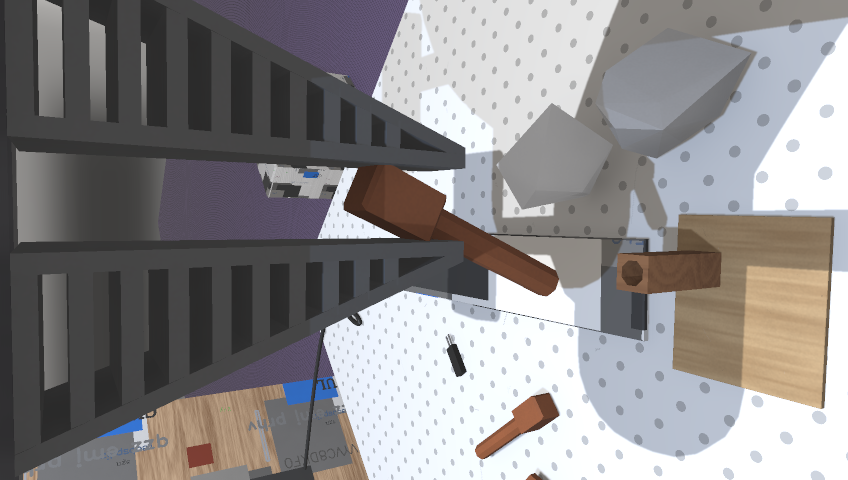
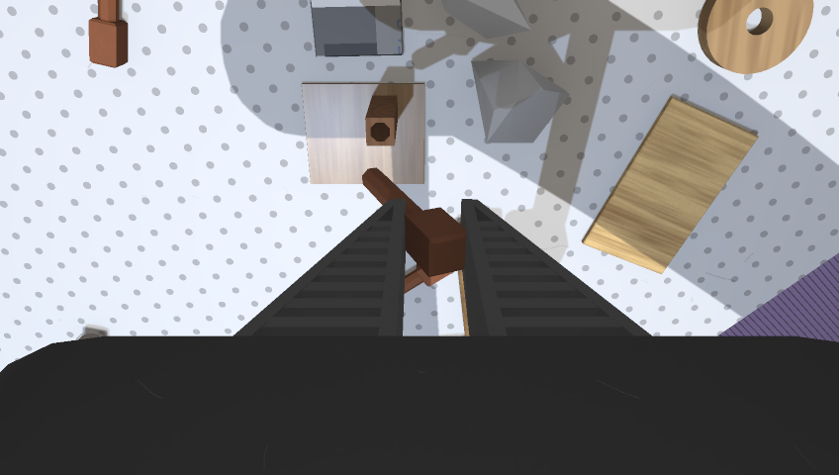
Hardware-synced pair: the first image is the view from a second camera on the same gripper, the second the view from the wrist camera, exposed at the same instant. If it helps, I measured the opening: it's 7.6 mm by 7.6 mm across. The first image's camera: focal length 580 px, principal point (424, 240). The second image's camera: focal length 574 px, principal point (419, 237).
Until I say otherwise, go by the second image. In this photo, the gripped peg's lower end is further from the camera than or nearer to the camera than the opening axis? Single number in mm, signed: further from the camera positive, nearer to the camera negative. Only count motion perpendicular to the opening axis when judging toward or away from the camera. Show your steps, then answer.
The second image: leading end at (372, 178), opening at (380, 131)
The first image: leading end at (547, 282), opening at (632, 273)
Let g be the gap along the axis, d the offset away from the second image's camera, and s the offset to the right in the second image
s ≈ 0.7 mm
In the second image it looks 15.6 mm out along the axis: 0.3 g + 0.96 d = 15.6
In the first image it looks 21.0 mm out along the axis: 0.62 g - 0.73 d - 0.29 s = 21.0
Solving: g = 39.0 mm, d = 4.1 mm
So: +4.1

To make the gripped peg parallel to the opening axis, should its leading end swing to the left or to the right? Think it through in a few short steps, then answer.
Leading end at (372, 178)
50 mm back along its center line: (435, 241)
If it were straight, that would be at (358, 248)
The difference has a component of 74.2 px to the right
At about 3.8 px/mm, that's 74.2 / 3.8 = 19.5 mm
Its rear end leans asin(19.5 / 50) = 23° that way, so its leading end points to the left
So: right
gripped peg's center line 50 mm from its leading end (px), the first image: (394, 202)
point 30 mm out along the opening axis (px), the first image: (560, 278)
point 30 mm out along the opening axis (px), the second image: (374, 157)
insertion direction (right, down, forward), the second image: [0.00, -0.46, 0.89]
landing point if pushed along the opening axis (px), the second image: (379, 142)
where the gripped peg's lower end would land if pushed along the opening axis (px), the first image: (644, 275)
